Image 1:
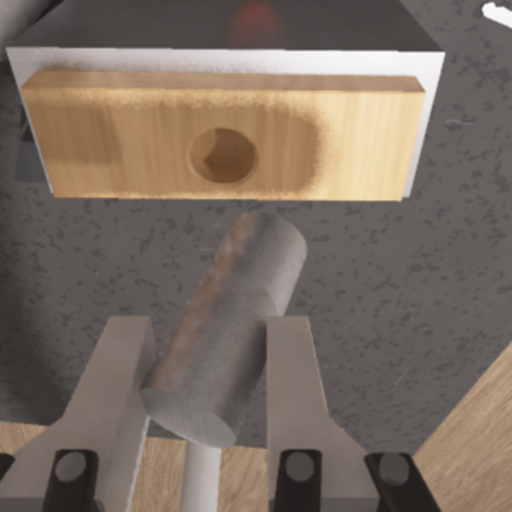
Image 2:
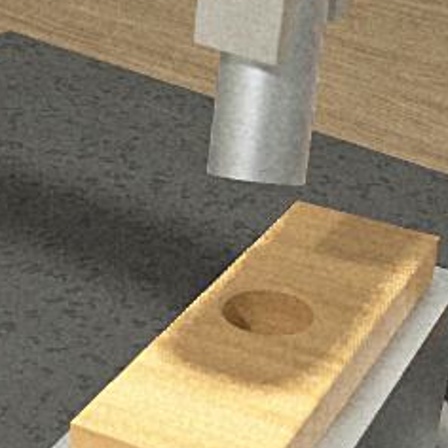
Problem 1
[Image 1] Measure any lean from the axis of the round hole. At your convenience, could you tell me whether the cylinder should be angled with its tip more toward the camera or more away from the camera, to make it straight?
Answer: Away

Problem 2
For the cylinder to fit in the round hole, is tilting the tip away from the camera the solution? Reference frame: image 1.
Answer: Yes

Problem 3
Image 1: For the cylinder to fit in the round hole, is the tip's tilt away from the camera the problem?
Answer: No

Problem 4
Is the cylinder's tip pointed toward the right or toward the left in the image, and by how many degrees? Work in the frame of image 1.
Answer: Toward the right, 19°

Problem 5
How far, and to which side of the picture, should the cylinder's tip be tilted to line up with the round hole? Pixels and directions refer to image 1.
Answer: 19° to the left

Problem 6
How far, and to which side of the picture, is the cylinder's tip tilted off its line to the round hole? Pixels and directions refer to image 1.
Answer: 19° to the right

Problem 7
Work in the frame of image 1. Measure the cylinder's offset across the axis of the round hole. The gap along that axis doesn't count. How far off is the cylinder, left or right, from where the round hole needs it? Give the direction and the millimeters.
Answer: 16.1 mm right
